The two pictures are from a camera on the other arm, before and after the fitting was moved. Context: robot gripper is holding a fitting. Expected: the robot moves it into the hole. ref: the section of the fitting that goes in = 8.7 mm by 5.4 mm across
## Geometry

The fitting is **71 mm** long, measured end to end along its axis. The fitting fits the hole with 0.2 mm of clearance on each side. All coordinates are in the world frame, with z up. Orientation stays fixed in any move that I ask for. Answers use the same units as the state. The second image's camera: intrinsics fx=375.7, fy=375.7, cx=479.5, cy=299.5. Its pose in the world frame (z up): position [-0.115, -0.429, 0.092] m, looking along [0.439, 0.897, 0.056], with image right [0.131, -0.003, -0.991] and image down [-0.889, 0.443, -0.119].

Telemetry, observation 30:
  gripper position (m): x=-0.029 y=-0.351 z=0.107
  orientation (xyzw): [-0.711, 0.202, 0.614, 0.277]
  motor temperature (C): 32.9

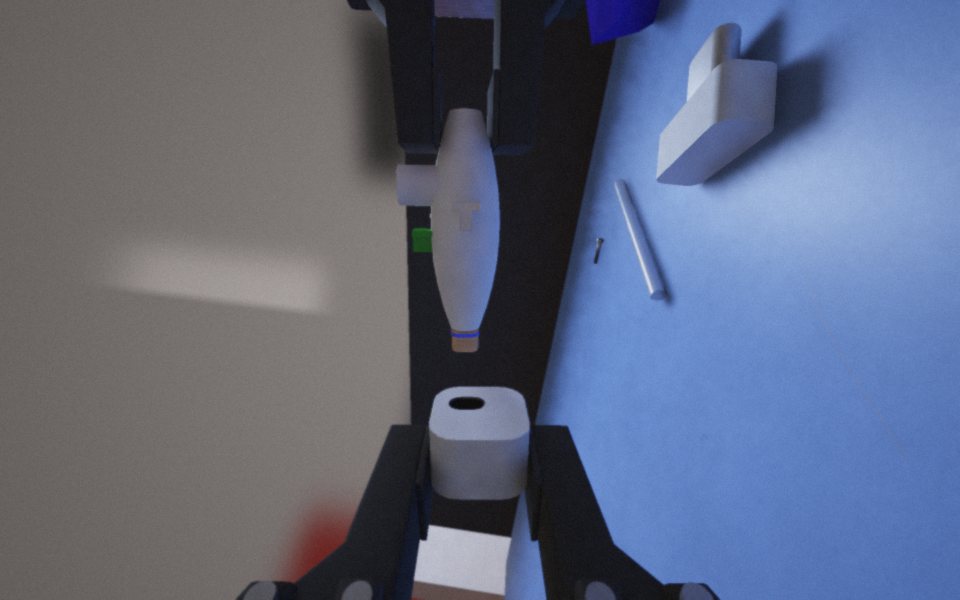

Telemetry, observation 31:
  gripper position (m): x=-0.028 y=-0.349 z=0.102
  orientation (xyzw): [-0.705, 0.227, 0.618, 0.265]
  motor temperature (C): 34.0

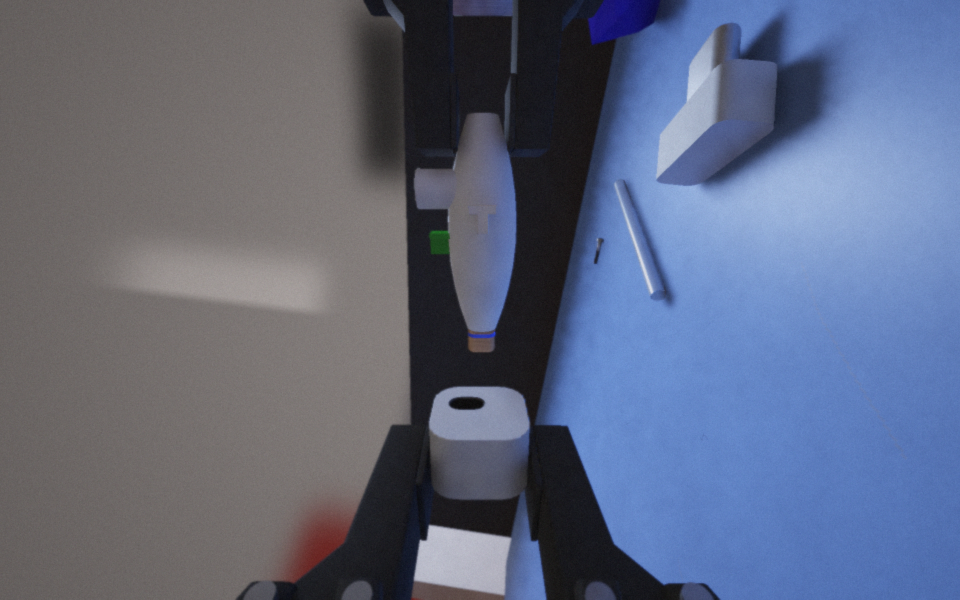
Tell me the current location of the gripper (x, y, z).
x=-0.028 y=-0.349 z=0.102
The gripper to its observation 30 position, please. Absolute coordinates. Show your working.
Now at x=-0.028 y=-0.349 z=0.102
Move by x=-0.001 y=-0.002 z=0.005
x: -0.028 - 0.001 = -0.029
y: -0.349 - 0.002 = -0.351
z: 0.102 + 0.005 = 0.107
So: x=-0.029 y=-0.351 z=0.107
